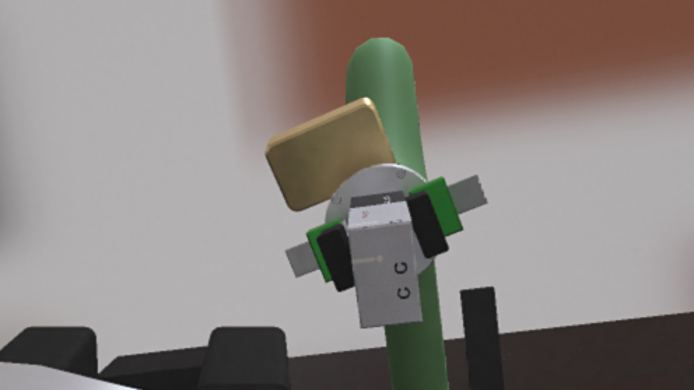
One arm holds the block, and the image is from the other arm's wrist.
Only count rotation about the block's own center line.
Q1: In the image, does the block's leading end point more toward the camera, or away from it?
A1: Toward
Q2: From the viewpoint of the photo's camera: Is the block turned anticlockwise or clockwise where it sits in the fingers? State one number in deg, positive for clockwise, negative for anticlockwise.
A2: 15
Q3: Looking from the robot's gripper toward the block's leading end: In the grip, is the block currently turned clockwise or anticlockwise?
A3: Anticlockwise
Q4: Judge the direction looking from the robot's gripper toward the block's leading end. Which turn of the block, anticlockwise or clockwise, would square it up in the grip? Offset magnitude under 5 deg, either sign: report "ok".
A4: Clockwise
